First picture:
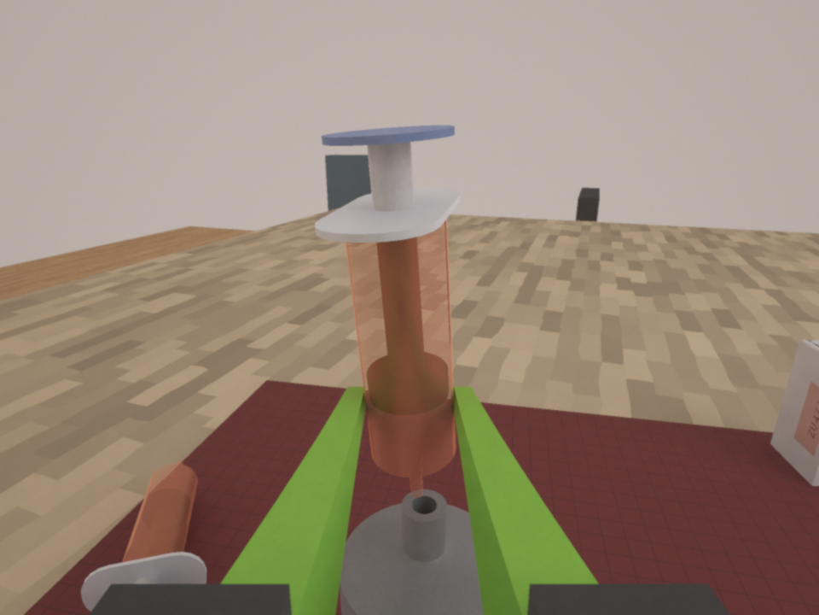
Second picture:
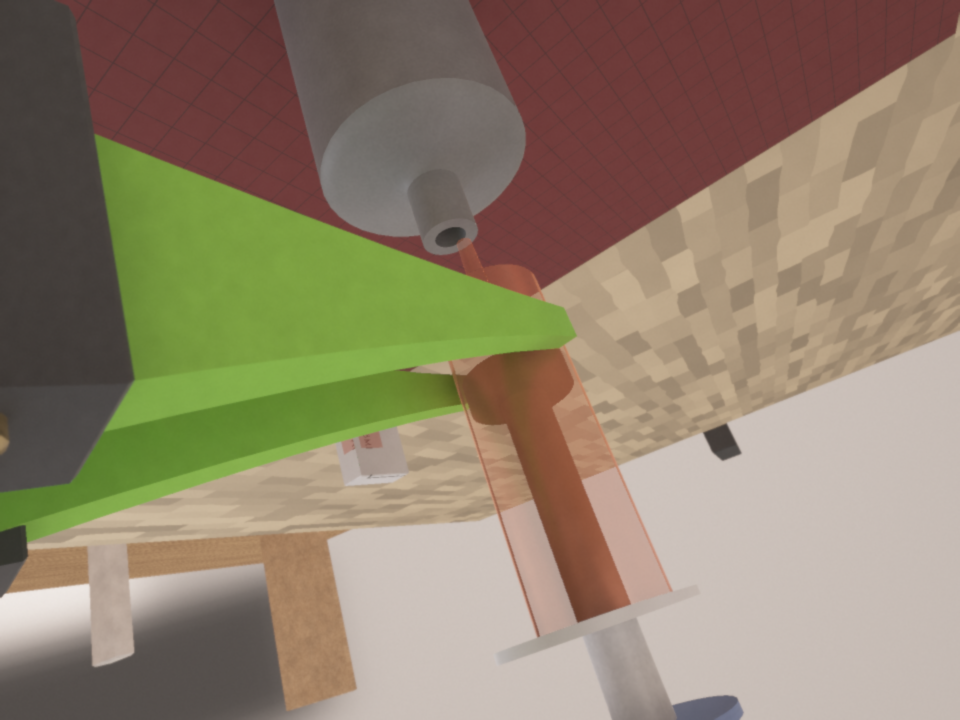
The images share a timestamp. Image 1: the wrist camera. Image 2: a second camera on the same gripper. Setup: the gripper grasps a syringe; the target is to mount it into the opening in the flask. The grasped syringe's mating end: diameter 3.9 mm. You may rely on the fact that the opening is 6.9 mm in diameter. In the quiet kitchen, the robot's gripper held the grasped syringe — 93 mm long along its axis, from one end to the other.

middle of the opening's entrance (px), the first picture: x=424, y=504
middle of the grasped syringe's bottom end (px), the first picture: x=417, y=493
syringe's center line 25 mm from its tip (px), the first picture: x=411, y=417
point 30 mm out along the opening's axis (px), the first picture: x=425, y=407
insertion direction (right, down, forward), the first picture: [0.00, 0.94, 0.33]
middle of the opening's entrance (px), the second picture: x=450, y=237
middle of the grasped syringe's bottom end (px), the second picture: x=463, y=242
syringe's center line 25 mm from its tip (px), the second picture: x=500, y=339
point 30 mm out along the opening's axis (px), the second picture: x=493, y=359
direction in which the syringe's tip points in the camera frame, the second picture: [-0.30, -0.84, 0.46]
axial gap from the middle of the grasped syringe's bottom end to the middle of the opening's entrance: 2.6 mm
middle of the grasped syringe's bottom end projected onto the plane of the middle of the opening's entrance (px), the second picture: x=460, y=233
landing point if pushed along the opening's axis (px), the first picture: x=417, y=501
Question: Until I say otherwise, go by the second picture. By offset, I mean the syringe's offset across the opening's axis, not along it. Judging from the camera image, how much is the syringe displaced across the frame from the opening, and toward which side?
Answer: 2.2 mm toward the right
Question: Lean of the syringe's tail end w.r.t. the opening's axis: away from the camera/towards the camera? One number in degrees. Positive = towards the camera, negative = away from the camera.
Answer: 5
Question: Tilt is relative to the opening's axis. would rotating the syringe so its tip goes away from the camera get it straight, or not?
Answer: no
